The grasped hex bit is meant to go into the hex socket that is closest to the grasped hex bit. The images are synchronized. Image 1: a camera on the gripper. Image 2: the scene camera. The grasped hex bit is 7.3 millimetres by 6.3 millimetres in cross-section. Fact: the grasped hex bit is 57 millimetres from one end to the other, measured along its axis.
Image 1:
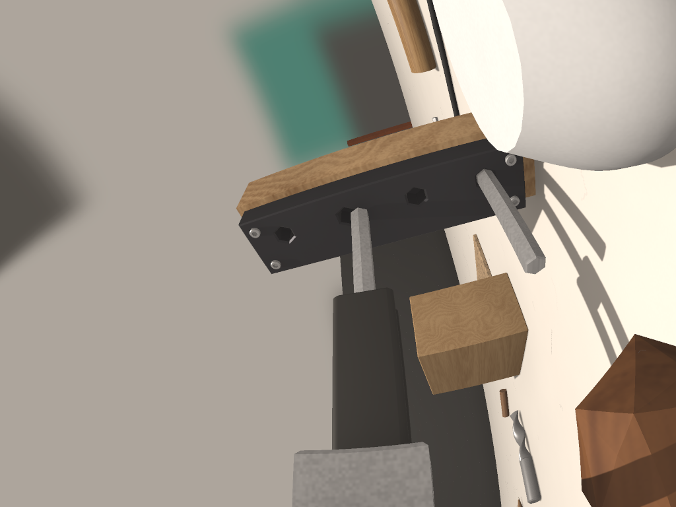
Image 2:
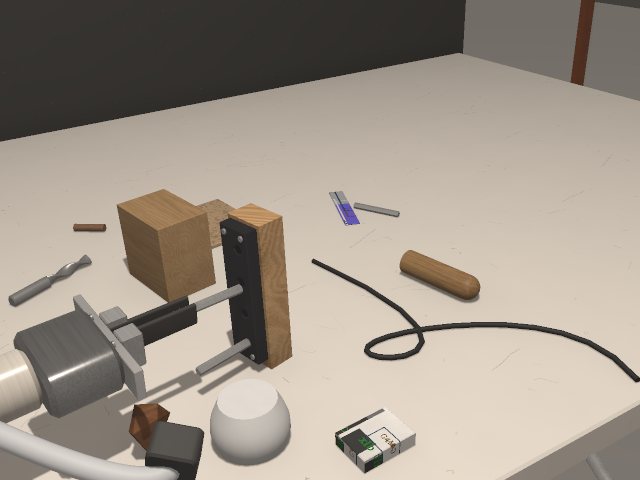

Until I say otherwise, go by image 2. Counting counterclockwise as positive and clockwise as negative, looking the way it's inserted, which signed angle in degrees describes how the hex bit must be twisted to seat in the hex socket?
6.1°
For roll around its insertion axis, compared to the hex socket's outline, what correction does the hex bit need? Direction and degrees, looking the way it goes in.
Counterclockwise 6.1°
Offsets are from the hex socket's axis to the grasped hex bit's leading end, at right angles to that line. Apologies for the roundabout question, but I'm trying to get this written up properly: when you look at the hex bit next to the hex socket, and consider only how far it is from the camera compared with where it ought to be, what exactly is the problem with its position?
It's too far from the camera
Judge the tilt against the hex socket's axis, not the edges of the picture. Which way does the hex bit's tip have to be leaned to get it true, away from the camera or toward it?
Away
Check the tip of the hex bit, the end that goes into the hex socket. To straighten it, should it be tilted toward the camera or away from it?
Away from it
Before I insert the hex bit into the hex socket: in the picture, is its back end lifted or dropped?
Lifted
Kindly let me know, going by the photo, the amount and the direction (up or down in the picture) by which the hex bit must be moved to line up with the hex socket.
Up, 4.0 mm
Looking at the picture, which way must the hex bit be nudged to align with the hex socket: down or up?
Up
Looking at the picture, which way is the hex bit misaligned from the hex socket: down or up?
Down
